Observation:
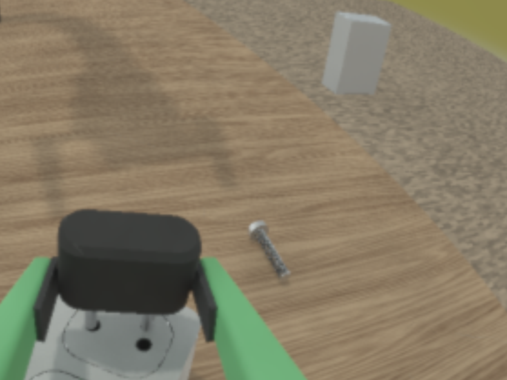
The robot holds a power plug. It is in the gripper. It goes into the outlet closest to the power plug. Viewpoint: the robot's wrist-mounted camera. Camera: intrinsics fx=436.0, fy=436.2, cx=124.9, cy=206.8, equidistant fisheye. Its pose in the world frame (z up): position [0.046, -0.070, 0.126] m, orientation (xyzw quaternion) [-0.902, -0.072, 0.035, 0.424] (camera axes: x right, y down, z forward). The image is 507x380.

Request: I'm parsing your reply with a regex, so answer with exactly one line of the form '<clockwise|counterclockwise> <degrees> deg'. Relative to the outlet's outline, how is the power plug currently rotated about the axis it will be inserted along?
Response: counterclockwise 25 deg

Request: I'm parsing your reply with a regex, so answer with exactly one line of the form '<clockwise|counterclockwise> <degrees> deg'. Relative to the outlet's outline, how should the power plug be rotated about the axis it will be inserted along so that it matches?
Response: clockwise 25 deg

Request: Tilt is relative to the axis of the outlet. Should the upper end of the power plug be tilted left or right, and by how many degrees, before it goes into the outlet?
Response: Left, 5 degrees

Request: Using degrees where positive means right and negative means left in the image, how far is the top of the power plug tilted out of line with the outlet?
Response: 5°

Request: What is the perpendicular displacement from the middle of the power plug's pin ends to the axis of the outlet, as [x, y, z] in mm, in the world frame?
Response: [0.2, -2.2, 0.0]

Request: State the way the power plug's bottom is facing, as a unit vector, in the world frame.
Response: [-0.09, -0.05, -0.99]

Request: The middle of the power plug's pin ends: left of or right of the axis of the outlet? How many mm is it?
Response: 0.2 mm right

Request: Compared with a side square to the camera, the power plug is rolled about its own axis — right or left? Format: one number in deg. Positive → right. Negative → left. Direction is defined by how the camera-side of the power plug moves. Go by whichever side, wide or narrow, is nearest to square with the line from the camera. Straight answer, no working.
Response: 5

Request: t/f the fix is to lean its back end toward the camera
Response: true

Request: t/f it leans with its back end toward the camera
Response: false

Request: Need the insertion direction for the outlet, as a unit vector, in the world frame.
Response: [0.00, 0.00, -1.00]

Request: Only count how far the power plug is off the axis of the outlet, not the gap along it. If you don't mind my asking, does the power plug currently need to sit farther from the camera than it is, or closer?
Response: closer

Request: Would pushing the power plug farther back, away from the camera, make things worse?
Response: Yes

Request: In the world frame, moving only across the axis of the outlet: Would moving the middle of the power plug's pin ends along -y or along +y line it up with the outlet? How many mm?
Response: 2.2 mm -y

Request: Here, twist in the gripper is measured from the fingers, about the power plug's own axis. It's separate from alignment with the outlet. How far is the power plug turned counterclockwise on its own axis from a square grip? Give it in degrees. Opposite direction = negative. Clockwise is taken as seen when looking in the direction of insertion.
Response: 0
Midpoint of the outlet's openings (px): [117, 334]
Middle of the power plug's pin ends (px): [118, 326]
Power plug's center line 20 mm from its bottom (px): [123, 287]
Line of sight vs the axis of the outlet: 34°
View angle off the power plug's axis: 37°
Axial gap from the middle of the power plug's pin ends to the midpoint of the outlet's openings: 1.9 mm
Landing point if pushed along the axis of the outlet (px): [118, 329]
